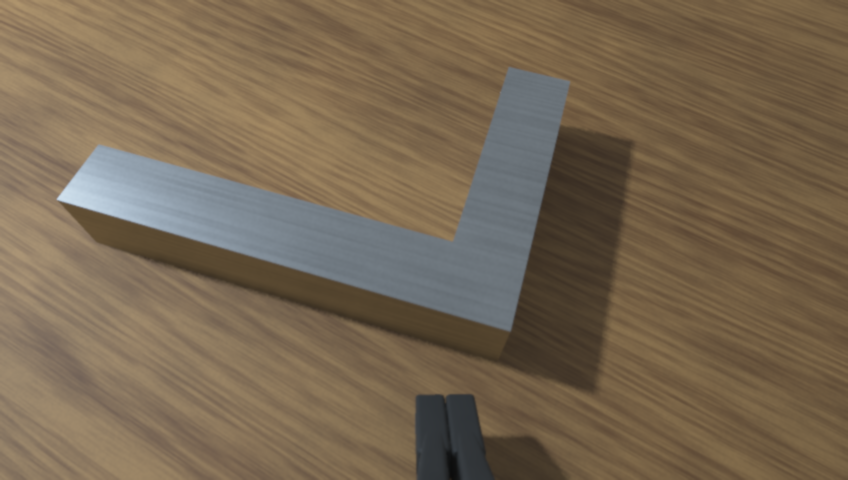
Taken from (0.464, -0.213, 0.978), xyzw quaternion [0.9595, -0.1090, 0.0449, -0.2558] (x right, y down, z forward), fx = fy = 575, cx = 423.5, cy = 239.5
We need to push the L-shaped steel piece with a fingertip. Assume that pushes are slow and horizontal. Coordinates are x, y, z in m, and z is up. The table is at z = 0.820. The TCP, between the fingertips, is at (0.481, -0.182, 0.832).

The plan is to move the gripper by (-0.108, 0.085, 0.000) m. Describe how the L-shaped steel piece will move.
It slides along with almost no turn.
